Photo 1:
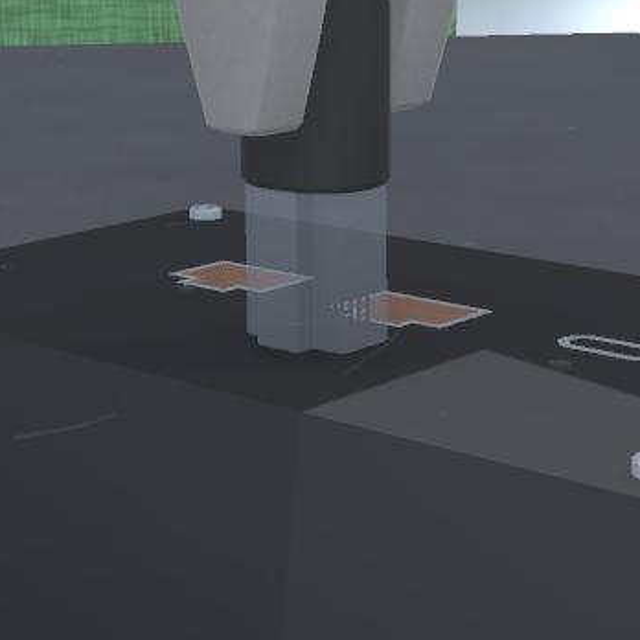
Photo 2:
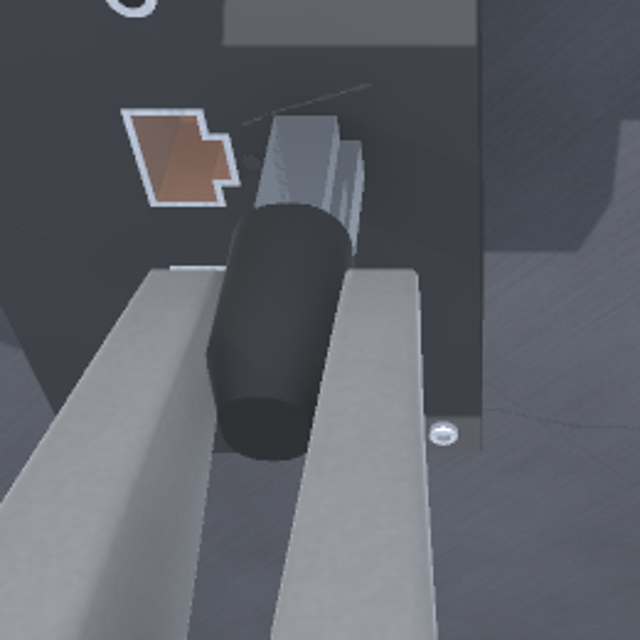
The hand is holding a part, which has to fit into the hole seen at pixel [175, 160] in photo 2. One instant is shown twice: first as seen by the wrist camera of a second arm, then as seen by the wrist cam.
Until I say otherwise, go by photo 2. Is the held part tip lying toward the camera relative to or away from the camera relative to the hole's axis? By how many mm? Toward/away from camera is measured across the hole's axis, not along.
6 mm toward
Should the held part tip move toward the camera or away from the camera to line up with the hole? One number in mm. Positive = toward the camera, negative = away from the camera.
-6
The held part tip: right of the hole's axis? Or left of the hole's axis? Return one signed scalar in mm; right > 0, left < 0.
14
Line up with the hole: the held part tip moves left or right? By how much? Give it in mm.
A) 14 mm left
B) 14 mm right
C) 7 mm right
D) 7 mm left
A
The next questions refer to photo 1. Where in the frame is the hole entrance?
(411, 309)
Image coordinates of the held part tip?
(316, 338)
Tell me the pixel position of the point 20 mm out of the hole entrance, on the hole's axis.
(411, 111)
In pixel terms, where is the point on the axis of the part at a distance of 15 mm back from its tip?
(315, 181)
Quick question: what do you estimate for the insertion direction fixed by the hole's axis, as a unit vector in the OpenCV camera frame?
[0.02, 0.98, 0.18]
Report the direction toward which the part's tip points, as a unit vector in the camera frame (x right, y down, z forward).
[0.02, 0.98, 0.18]
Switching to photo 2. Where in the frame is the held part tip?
(312, 157)
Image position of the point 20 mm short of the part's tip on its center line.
(290, 286)
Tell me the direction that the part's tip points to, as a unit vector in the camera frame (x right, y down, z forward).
[0.00, -0.75, 0.66]
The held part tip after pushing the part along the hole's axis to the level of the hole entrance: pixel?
(312, 156)
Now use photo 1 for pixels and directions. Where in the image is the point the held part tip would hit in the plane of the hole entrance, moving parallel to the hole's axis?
(316, 340)
